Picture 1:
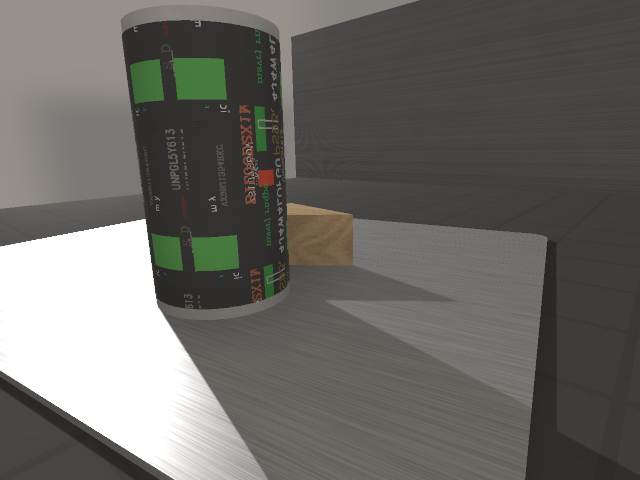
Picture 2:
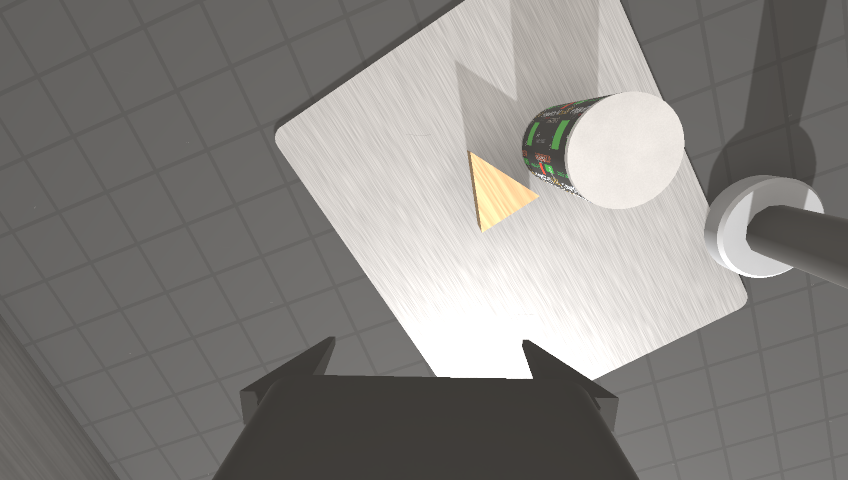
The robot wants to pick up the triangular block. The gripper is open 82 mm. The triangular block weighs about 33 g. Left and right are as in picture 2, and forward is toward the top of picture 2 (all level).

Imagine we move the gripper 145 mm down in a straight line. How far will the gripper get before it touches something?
All the way
